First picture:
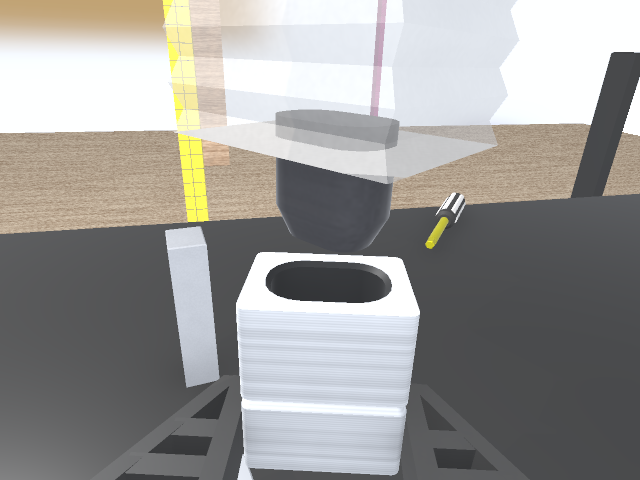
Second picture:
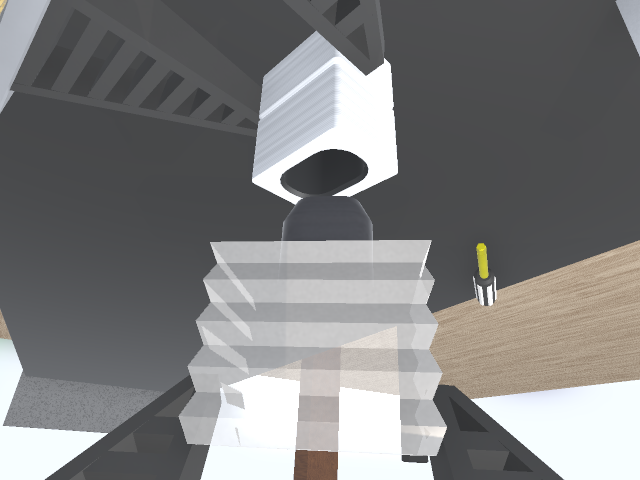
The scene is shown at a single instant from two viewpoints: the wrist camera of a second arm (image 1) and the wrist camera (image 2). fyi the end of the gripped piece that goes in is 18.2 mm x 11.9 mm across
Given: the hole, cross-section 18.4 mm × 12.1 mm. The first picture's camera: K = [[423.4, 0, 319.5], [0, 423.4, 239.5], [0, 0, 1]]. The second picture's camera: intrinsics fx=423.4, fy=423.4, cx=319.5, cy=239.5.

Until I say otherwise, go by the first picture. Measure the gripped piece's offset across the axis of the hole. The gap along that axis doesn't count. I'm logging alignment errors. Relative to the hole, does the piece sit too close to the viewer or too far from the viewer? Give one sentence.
It sits too far from the viewer.

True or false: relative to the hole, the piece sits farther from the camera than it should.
True

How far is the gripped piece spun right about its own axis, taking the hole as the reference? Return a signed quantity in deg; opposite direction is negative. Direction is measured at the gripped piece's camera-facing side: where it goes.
-39

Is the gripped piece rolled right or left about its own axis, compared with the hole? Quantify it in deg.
left, 39°

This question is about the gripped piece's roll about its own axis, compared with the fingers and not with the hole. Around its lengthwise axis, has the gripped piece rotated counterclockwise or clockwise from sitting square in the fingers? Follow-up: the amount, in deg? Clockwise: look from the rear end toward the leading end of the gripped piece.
counterclockwise, 6°

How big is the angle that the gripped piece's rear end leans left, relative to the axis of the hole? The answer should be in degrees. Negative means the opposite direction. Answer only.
0

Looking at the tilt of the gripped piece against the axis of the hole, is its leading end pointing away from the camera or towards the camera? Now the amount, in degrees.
away, 1°
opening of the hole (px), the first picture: [328, 279]
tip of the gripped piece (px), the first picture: [329, 235]
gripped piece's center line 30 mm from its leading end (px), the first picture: [340, 23]
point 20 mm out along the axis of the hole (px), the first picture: [333, 155]
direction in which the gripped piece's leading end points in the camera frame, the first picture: [-0.03, 0.92, 0.40]
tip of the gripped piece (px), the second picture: [328, 207]
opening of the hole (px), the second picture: [323, 176]
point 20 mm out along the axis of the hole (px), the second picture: [321, 262]
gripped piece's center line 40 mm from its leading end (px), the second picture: [320, 412]
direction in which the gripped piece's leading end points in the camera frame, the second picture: [0.04, -0.89, 0.45]
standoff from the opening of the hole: 7 mm
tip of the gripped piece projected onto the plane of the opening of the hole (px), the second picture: [329, 180]
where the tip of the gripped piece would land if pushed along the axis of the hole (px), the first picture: [328, 274]
